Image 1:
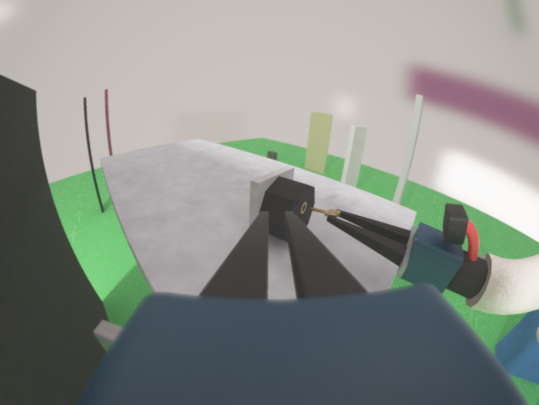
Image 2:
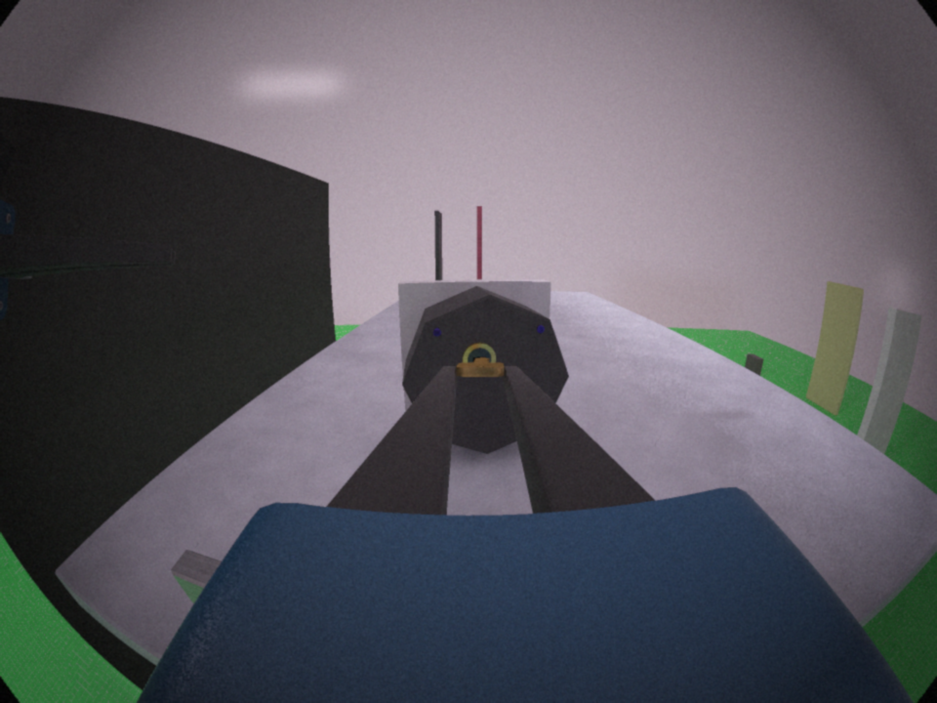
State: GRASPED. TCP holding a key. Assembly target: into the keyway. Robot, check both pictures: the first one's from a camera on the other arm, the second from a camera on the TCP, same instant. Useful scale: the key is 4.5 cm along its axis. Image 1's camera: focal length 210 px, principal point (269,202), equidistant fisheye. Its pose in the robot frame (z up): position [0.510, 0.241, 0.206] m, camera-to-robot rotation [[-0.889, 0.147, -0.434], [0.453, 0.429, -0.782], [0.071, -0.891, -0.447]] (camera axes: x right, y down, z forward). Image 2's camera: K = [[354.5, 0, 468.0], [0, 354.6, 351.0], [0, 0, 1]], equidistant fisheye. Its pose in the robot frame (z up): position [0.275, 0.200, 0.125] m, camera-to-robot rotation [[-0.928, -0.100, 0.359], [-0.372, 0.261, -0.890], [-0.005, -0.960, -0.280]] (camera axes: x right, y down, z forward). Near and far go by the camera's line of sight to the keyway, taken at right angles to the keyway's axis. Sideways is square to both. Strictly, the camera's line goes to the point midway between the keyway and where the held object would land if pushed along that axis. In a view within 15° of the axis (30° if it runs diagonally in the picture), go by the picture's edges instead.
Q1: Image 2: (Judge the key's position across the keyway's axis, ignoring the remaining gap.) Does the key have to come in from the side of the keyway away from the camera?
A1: No
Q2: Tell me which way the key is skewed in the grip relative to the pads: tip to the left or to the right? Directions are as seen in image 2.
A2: right
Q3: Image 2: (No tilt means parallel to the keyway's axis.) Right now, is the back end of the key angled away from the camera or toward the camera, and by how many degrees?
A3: Toward the camera, 16 degrees
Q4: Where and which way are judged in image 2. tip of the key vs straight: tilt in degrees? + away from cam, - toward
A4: +16°
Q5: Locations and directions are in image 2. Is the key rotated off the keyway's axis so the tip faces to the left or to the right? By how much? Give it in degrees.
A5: right, 4°
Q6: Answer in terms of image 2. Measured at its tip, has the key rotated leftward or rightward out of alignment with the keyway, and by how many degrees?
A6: Rightward, 4°
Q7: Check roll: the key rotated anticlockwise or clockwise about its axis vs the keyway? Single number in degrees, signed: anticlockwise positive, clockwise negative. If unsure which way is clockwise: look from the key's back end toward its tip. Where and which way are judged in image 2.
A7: 0
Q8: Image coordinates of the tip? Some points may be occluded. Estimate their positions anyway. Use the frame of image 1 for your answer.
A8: (310,208)
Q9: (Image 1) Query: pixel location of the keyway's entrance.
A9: (303,207)
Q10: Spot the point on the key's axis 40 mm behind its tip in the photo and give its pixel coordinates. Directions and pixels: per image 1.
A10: (335,214)
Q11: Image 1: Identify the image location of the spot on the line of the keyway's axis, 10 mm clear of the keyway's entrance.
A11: (310,210)
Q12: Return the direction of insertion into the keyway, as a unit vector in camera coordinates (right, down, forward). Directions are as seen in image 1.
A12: [-0.83, -0.30, 0.47]
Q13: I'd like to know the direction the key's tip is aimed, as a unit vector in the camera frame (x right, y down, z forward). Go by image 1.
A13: [-0.70, -0.17, 0.69]
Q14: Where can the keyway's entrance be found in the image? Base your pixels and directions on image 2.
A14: (479,359)
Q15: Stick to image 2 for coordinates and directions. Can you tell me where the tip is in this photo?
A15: (483,360)
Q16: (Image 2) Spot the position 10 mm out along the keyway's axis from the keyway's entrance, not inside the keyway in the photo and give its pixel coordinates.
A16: (482,365)
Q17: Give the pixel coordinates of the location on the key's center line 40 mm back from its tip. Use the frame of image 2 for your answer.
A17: (480,370)
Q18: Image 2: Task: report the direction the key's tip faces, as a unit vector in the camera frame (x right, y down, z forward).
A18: [0.07, -0.07, 0.99]
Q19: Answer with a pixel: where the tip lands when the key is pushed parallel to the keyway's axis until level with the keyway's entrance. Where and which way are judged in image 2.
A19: (479,354)
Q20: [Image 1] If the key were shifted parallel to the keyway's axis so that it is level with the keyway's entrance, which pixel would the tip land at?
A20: (304,206)
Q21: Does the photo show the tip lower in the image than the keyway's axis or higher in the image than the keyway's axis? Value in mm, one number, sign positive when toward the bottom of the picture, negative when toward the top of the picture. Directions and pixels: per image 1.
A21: -2.6
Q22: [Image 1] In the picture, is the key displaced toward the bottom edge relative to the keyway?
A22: No
